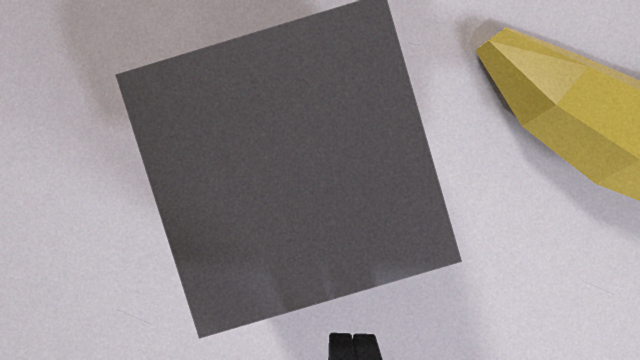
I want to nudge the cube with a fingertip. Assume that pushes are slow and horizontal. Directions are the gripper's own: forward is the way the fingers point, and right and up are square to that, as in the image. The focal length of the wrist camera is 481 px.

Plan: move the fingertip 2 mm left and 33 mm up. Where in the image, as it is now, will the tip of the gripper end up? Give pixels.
(349, 224)

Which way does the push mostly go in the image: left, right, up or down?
up

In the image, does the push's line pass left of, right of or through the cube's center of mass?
Right of it

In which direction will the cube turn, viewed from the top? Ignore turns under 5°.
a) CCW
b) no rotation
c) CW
a
